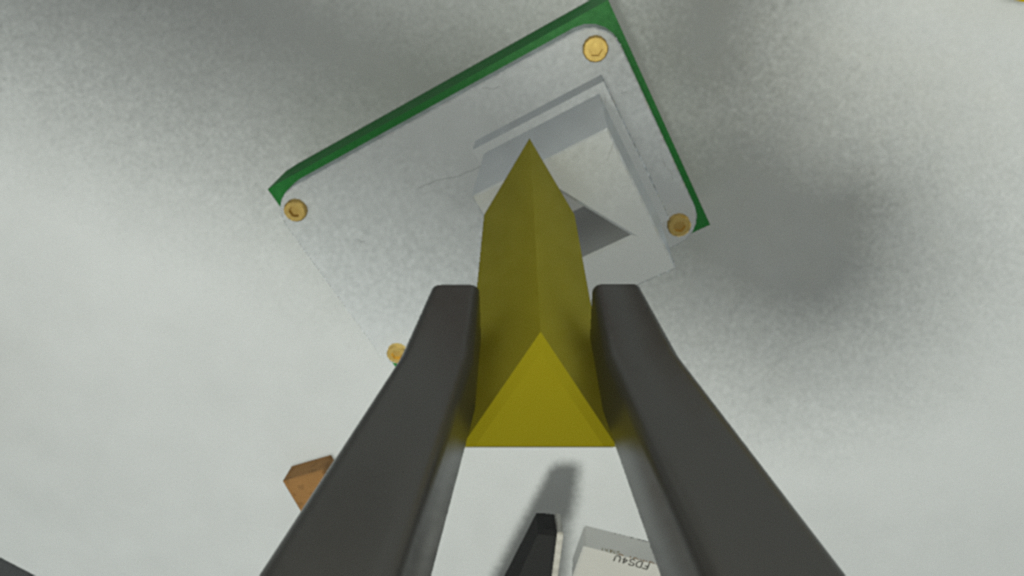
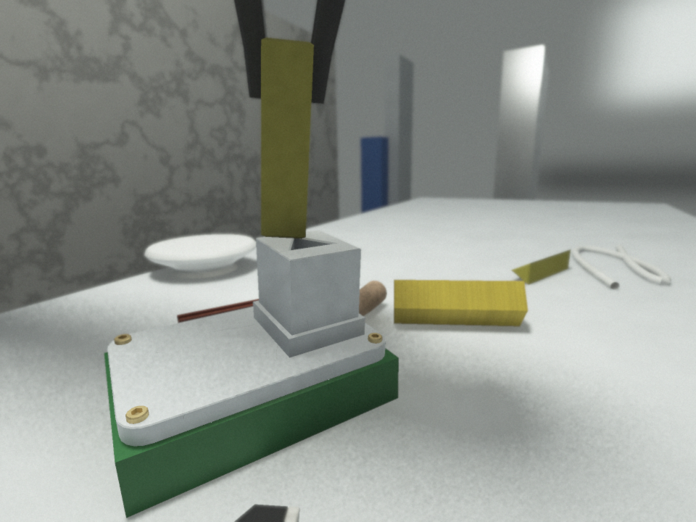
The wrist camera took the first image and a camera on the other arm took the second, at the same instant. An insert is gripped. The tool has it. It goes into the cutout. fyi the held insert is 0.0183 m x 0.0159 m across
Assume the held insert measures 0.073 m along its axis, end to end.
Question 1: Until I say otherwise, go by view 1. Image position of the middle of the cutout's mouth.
[575, 233]
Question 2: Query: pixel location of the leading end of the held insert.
[529, 188]
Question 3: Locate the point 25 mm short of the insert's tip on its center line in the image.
[531, 240]
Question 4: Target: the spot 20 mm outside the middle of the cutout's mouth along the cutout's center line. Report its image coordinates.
[578, 276]
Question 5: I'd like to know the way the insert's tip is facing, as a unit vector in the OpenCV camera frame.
[0.00, -0.47, 0.88]
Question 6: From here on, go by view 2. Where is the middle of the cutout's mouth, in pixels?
[306, 242]
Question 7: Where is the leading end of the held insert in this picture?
[284, 235]
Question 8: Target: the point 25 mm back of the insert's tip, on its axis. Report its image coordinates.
[285, 175]
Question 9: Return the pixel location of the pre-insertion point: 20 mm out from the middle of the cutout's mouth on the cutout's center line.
[306, 193]
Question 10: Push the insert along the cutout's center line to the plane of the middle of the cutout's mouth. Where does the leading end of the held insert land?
[284, 236]
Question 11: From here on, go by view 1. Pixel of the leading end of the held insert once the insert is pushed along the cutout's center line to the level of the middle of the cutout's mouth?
[529, 187]
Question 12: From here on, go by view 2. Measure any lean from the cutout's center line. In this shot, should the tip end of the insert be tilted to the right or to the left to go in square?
It should be tilted to the right.
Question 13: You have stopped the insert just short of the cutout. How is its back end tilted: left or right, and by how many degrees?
Right, 2.7°
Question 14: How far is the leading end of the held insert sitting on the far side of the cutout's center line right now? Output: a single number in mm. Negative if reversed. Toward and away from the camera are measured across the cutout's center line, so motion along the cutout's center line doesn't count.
+10.4
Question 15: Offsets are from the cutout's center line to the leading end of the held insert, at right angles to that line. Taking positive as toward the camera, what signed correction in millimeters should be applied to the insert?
+10.4 mm
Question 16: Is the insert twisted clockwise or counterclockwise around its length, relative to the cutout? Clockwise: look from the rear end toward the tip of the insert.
clockwise
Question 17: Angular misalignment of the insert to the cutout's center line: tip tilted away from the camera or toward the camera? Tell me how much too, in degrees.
away, 0.9°
